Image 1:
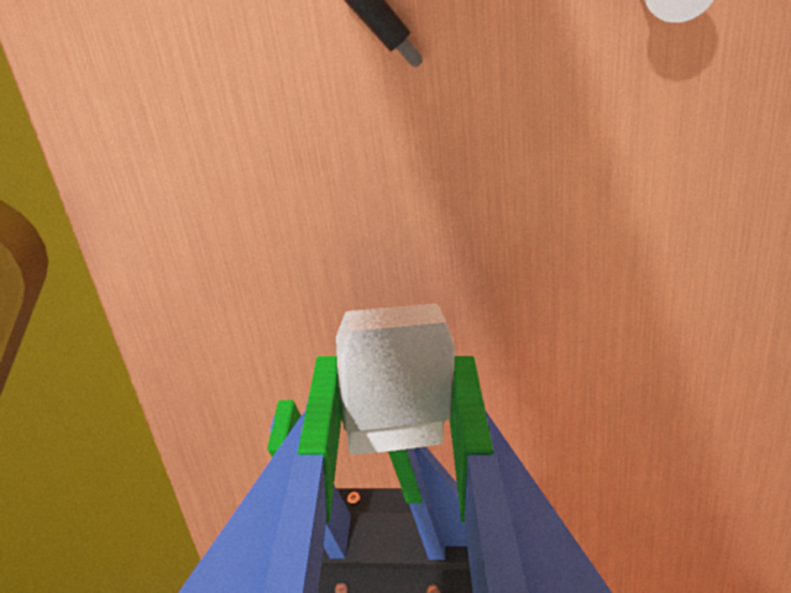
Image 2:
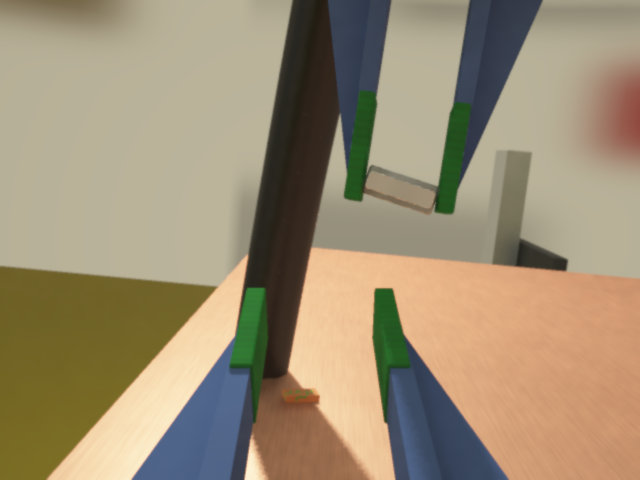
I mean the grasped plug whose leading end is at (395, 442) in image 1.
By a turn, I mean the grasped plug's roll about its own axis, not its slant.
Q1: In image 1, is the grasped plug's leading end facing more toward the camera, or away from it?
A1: away
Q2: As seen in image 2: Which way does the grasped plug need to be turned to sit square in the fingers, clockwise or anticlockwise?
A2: anticlockwise
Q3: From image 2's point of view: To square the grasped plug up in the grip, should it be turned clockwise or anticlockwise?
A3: anticlockwise
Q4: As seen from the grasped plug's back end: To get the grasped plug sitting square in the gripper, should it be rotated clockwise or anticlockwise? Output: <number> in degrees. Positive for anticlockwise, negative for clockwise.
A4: -10
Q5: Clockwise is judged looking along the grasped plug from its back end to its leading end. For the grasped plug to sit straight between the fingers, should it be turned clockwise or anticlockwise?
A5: clockwise
